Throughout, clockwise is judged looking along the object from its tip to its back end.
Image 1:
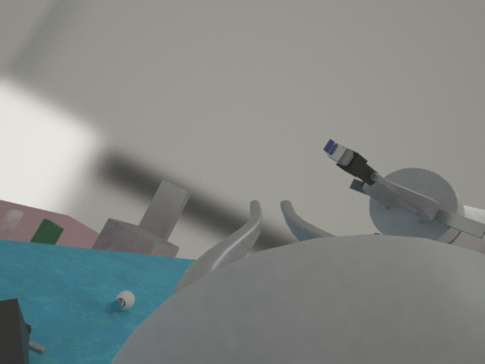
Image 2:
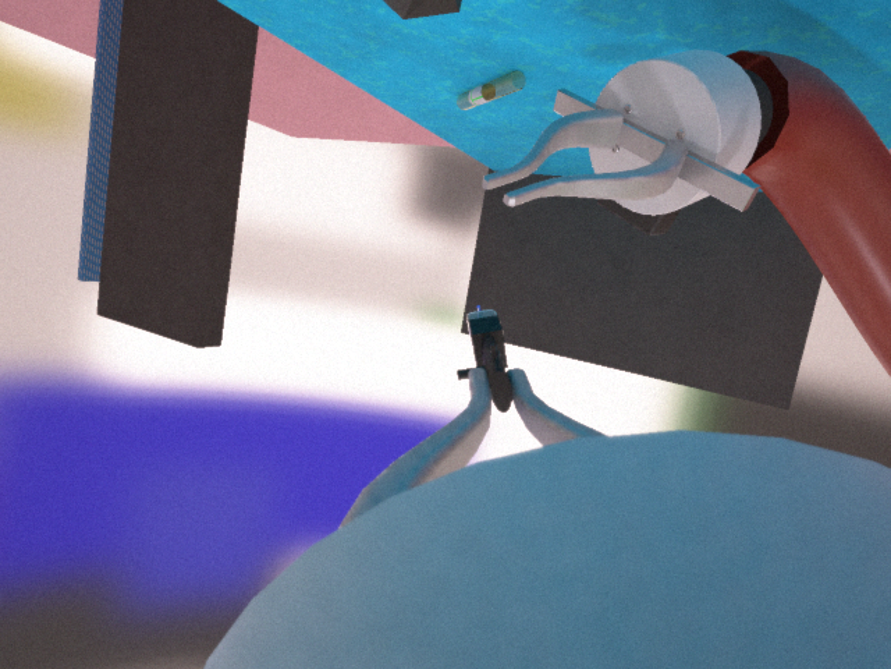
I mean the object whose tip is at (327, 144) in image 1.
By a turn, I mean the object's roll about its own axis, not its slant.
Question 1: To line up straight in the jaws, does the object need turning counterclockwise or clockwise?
Counterclockwise
